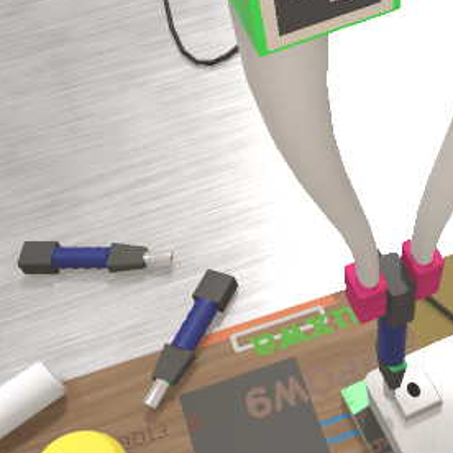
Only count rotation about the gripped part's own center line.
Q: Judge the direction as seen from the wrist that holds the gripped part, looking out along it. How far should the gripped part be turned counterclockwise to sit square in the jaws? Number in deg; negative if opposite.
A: 0
